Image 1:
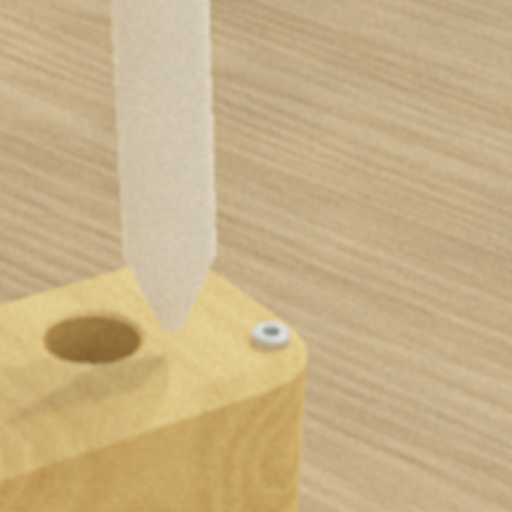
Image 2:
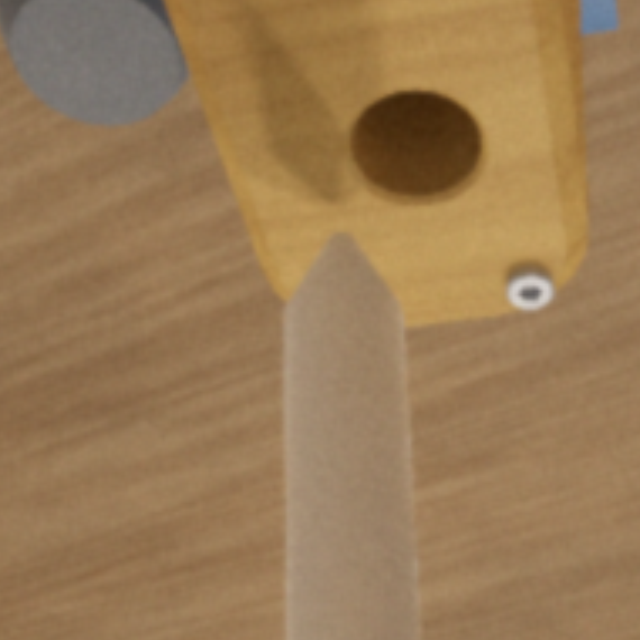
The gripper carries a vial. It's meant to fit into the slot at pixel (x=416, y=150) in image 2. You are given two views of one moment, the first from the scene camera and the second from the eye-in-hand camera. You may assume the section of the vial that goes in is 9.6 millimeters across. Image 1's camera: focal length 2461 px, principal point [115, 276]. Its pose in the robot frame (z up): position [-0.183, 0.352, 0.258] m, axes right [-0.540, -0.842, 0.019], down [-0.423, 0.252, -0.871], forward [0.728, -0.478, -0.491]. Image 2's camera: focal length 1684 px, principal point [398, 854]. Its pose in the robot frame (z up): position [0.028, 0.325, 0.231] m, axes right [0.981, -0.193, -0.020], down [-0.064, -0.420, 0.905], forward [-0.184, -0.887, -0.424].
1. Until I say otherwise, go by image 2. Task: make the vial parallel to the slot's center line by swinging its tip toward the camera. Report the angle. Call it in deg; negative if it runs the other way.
3
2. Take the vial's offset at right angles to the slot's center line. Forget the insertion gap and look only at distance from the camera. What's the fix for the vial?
Move it toward the camera.
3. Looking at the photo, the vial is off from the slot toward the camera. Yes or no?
No
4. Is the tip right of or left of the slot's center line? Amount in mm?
Left, 6 mm
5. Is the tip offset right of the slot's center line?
No
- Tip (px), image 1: [172, 326]
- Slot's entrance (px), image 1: [91, 336]
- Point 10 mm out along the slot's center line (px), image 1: [93, 254]
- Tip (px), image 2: [341, 243]
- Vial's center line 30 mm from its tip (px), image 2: [350, 531]
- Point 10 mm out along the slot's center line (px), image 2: [413, 244]
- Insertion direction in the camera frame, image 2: [0.02, -0.91, 0.42]
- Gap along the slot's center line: 3 mm
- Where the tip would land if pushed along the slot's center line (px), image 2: [342, 213]
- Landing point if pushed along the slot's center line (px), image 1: [171, 352]
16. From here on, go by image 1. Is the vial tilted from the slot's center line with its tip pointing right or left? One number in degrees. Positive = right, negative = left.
4
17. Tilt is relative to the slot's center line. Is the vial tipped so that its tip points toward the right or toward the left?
Its tip points toward the right.
